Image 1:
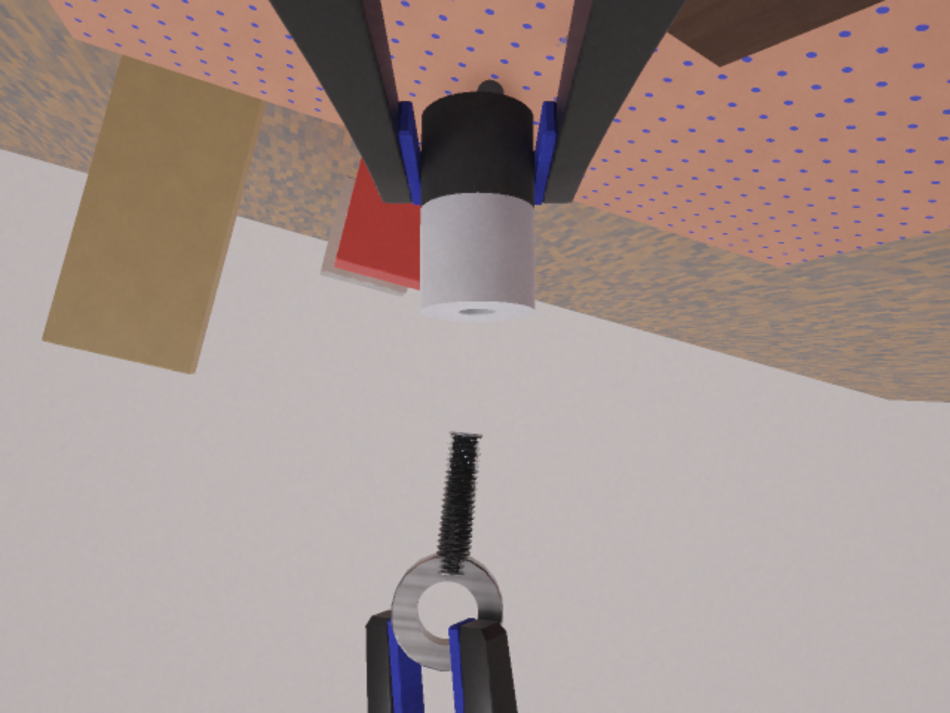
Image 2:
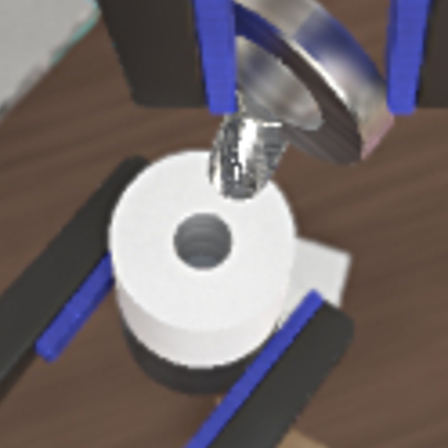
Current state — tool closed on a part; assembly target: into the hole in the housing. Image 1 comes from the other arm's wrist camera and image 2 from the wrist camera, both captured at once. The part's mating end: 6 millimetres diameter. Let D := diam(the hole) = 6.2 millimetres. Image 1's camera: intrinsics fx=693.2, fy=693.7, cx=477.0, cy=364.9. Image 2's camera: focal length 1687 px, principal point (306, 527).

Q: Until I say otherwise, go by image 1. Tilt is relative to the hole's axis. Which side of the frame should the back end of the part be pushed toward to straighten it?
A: Right
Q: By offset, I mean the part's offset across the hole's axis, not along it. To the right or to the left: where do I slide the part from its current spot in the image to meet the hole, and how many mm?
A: To the right, 1.9 mm
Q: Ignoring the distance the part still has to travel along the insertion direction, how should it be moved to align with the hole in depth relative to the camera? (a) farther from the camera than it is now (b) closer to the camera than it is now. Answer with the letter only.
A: b
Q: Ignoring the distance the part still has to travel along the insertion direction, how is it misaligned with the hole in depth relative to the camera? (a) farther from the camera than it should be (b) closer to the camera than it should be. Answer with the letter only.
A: a
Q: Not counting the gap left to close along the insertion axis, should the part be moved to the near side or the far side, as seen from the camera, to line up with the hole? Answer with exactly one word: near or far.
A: near
